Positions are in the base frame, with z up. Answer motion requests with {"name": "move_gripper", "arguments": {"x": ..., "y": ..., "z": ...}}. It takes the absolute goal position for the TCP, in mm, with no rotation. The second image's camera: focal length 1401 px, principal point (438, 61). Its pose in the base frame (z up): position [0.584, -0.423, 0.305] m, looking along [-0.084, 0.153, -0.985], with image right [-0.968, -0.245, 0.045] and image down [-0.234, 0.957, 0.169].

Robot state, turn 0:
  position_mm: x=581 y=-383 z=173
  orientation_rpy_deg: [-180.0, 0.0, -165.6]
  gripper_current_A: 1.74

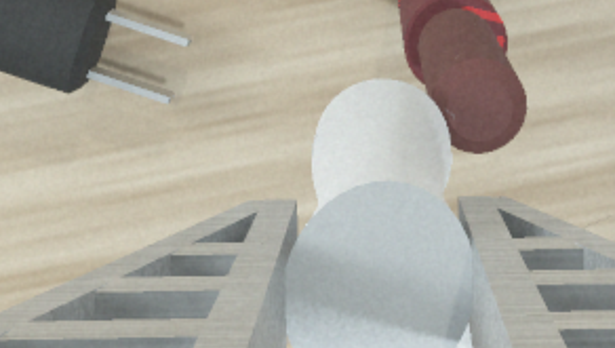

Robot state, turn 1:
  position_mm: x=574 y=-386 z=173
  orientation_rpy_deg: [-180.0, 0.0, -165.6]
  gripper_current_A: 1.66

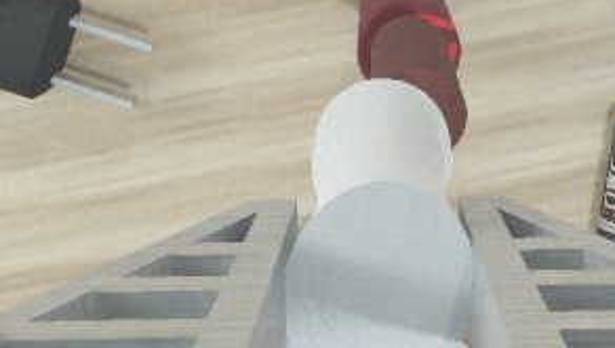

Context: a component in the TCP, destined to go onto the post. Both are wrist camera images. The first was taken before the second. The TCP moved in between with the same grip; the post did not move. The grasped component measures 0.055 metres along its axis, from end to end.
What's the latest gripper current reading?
1.66 A
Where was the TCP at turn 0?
x=581 y=-383 z=173
